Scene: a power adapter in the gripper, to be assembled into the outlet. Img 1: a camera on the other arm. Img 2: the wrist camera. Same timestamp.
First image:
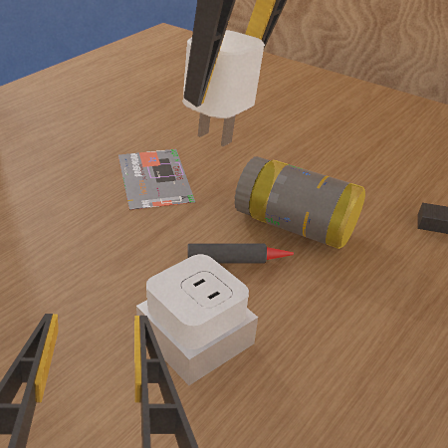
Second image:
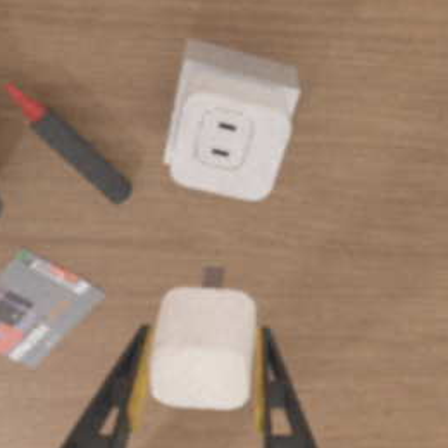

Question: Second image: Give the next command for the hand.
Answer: Swing the power adapter's back end 5° right, pivoting on its tip. Turn it 13° clockwise, as seen from its back end. Move the power adapter 2.4 mm right and 1.1 mm closer to the camera. Then slide it straight in.
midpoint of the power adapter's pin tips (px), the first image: (214, 139)
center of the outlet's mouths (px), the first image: (206, 288)
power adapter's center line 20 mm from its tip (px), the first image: (219, 95)
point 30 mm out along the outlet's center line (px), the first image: (208, 247)
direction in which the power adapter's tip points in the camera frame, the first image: [-0.06, 0.76, 0.65]
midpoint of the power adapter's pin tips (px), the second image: (215, 283)
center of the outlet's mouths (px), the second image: (223, 140)
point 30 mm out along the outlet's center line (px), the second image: (223, 178)
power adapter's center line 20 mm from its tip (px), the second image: (208, 326)
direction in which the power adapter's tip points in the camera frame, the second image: [0.01, -0.66, 0.75]
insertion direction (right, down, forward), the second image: [-0.08, -0.68, 0.73]
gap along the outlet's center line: 89.9 mm
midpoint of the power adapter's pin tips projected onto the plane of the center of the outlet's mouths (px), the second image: (218, 142)
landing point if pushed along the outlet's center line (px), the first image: (207, 285)
